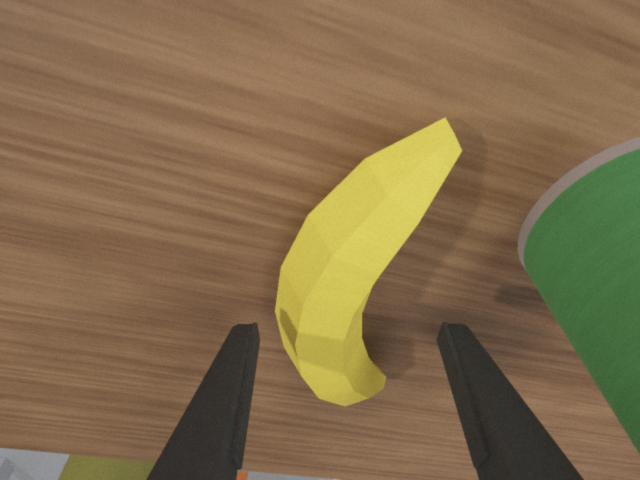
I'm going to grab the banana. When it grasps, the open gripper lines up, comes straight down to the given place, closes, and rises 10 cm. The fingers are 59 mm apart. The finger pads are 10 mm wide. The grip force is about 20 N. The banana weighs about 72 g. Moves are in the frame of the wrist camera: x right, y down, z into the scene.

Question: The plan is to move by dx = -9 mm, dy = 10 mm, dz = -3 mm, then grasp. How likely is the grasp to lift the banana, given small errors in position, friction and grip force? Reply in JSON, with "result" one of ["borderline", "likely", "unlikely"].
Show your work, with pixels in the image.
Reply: Open fingertips: (228, 363) and (414, 362)
Their height above the table: 36 mm
Way in: clear.
Between the pads: nothing. They close 8 mm short of it.
Answer: {"result": "unlikely"}

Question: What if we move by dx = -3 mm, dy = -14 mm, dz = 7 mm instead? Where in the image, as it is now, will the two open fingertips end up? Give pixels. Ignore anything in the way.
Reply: (253, 286) and (424, 286)

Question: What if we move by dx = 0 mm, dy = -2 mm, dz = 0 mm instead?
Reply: (259, 324) and (438, 324)

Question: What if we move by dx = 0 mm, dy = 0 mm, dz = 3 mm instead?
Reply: (260, 328) and (435, 328)

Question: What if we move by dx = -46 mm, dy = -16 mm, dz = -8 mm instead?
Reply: (102, 284) and (296, 284)
